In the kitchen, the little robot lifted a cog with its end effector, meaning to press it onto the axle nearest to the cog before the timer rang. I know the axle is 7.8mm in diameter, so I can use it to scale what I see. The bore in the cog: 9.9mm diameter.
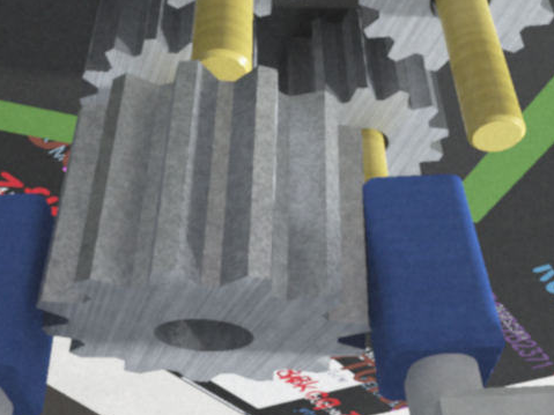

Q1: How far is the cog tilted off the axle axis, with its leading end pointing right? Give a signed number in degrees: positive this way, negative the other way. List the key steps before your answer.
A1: Leading end at (219, 146)
20 mm back along its center line: (205, 318)
If it were straight, that would be at (210, 308)
The difference has a component of 5.0 px left
At about 10.13 px/mm, that's 5.0 / 10.13 = 0.5 mm
Its tail end leans asin(0.5 / 20) = 1° that way, so its leading end points right
=> 1
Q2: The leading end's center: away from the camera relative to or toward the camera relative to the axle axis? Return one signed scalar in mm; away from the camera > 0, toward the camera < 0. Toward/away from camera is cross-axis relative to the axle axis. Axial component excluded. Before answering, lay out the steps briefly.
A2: Leading end at (219, 146), axle at (220, 74)
Gap along the axis ≈ 11.2 mm
Pushed straight on, it lands at (223, 76)
Its miss has a component of 2.0 px away from the camera
Scale that way ≈ 5.48 px/mm
Offset = 2.0 / 5.48 = 0.4 mm
=> 0.4
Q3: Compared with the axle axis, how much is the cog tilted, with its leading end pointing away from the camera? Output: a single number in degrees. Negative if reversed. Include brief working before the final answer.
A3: Leading end at (219, 146)
20 mm back along its center line: (205, 318)
If it were straight, that would be at (210, 308)
The difference has a component of 12.0 px away from the camera
At about 4.73 px/mm, that's 12.0 / 4.73 = 2.5 mm
Its tail end leans asin(2.5 / 20) = 7° that way, so its leading end points toward the camera
=> -7
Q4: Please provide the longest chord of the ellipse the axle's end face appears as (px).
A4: 52 px
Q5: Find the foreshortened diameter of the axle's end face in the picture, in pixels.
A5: 36 px
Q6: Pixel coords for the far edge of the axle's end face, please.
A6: (219, 92)
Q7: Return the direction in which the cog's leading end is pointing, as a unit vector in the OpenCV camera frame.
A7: [0.04, -0.80, 0.60]
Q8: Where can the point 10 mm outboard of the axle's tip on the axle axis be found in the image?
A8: (217, 136)
